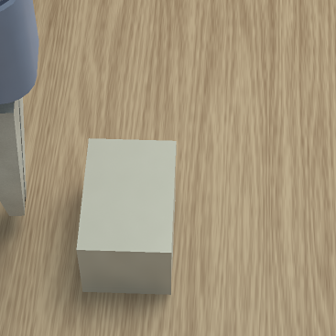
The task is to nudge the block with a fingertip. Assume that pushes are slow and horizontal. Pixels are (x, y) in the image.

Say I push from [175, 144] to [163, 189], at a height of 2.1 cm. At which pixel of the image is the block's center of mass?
[129, 215]

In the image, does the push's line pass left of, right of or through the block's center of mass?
Right of it

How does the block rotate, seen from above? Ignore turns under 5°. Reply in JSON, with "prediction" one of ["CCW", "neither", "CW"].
{"prediction": "CW"}
